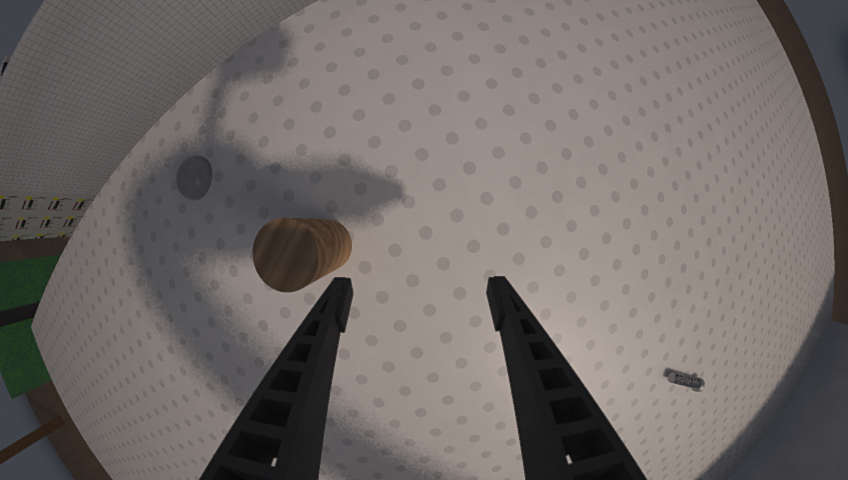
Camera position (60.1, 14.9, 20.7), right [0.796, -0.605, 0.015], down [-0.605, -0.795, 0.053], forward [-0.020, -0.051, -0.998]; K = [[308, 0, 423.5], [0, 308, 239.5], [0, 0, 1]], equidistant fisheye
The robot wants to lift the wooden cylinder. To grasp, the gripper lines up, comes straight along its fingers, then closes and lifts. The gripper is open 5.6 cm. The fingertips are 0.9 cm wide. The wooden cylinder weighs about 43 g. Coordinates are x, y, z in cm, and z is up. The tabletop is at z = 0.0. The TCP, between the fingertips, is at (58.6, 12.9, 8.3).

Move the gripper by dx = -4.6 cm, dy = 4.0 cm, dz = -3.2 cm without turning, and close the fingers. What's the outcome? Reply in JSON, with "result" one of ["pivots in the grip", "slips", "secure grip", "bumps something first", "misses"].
{"result": "secure grip"}

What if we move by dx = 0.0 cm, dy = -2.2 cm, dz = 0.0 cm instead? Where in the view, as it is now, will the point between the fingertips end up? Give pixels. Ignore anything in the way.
(450, 325)

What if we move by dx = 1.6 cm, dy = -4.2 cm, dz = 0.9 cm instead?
(512, 345)

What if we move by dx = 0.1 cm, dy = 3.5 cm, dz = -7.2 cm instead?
(387, 218)

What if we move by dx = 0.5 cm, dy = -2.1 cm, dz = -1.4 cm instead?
(455, 307)

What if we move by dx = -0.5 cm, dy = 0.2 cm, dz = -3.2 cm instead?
(409, 275)

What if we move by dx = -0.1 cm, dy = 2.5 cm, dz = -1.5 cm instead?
(384, 237)
